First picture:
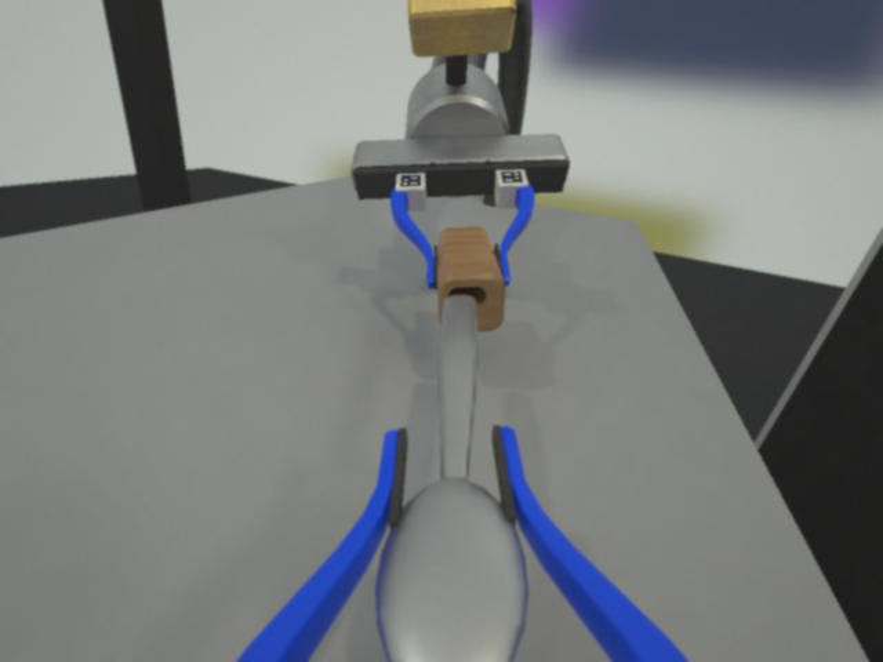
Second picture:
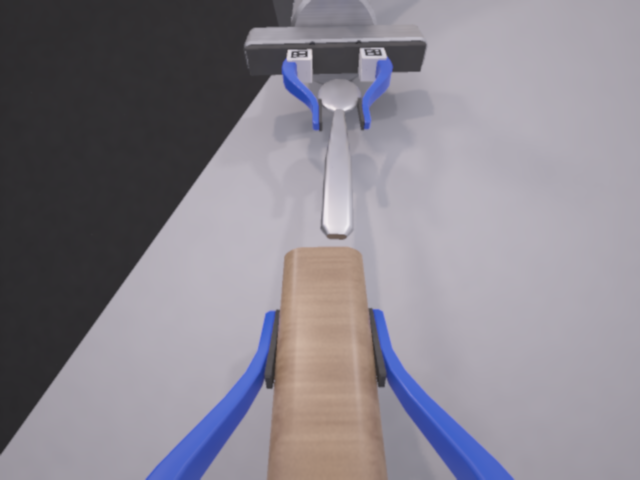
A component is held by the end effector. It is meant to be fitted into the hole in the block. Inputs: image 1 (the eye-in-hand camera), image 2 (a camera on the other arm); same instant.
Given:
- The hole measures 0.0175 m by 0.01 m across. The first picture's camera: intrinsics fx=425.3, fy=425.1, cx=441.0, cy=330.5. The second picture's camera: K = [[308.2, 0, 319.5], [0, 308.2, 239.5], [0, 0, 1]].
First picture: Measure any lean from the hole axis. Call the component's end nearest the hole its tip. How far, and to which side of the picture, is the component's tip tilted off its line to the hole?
3° to the right

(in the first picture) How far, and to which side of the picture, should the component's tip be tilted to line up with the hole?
3° to the left

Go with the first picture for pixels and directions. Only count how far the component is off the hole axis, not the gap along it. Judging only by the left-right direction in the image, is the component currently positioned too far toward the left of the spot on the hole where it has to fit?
Yes

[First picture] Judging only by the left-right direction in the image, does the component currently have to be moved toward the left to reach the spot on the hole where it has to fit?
No

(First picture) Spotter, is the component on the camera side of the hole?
Yes

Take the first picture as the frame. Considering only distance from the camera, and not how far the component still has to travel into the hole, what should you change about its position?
Move it farther from the camera
